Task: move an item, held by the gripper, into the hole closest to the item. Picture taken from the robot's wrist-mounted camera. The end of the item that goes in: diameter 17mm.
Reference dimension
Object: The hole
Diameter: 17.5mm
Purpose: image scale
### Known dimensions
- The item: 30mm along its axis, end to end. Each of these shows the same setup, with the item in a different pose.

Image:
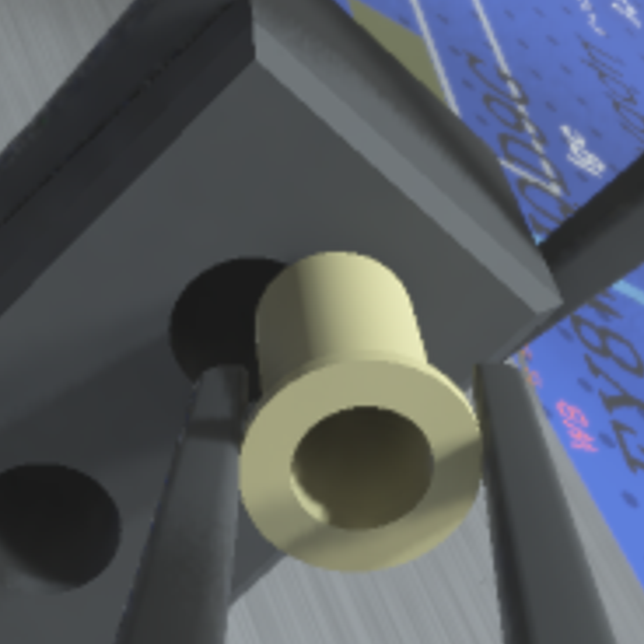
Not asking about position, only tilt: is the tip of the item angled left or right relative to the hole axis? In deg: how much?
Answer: 0 degrees

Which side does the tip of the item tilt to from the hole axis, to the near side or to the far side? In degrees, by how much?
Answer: 0 degrees

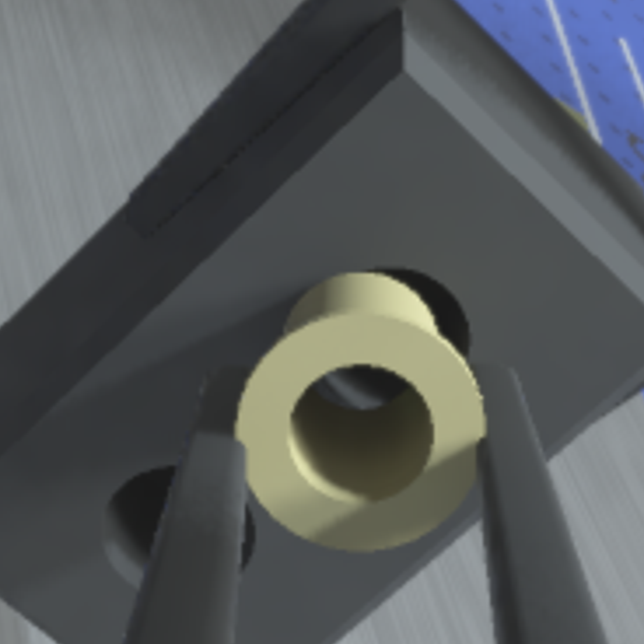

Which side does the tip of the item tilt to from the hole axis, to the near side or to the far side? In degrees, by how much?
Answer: 9 degrees to the far side

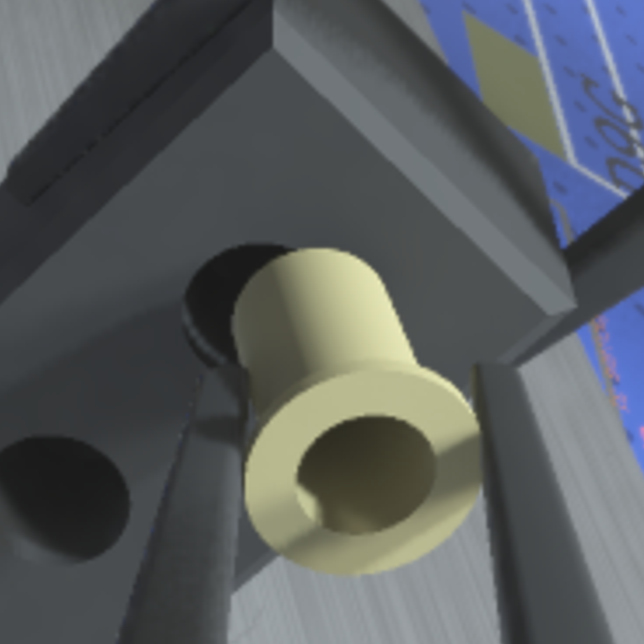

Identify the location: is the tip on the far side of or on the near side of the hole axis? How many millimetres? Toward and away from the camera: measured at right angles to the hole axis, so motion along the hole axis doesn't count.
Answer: 1.8 mm to the near side

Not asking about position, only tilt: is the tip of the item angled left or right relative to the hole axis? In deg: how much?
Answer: 11 degrees left

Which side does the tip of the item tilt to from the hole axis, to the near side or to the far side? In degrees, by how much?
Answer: 3 degrees to the near side

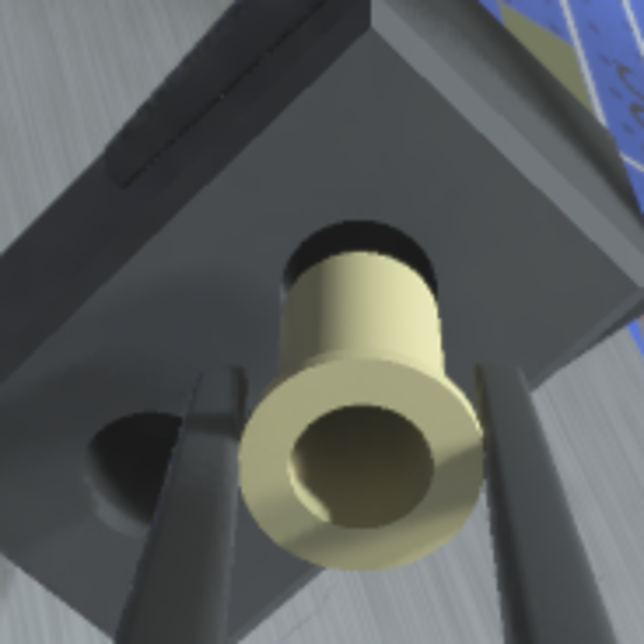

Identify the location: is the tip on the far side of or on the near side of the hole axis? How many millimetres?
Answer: 0.0 mm

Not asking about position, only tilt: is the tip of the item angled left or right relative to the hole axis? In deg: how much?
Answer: 0 degrees

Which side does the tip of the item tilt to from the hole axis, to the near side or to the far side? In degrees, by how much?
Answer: 0 degrees

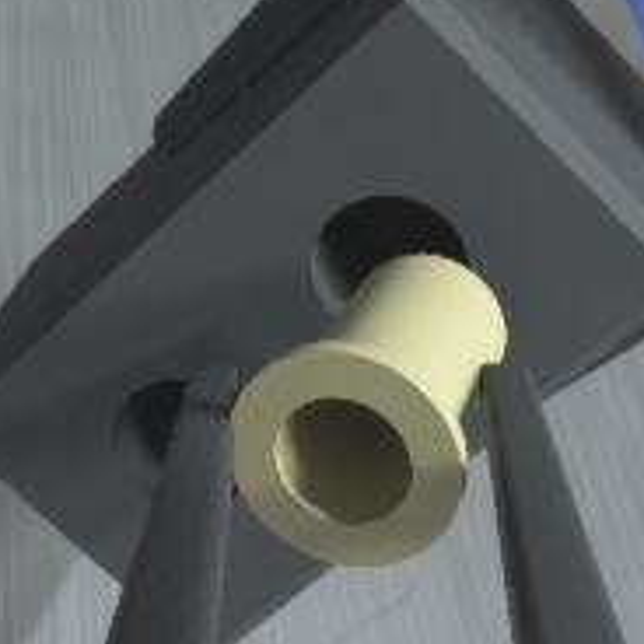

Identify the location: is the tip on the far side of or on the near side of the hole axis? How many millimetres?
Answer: 2.5 mm to the far side

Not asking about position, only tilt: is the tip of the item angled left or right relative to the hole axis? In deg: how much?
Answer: 10 degrees right

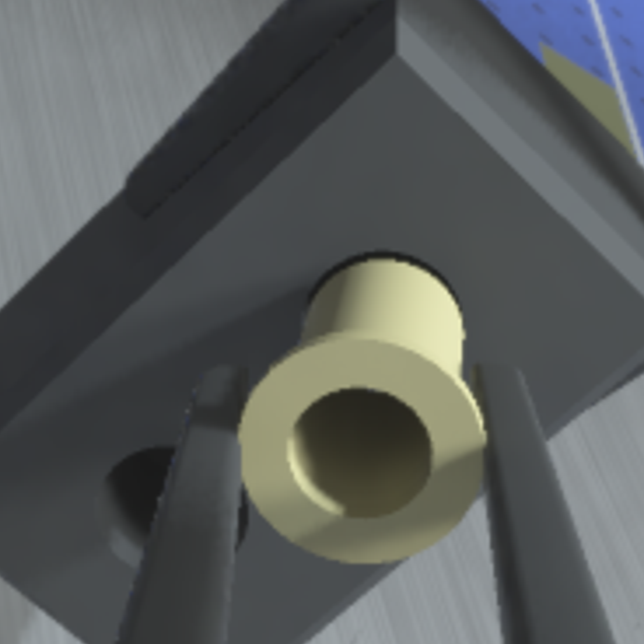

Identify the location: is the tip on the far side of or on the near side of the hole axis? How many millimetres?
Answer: 0.0 mm

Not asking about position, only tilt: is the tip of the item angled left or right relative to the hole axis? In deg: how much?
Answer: 4 degrees right

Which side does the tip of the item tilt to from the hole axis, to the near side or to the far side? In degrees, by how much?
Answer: 3 degrees to the far side
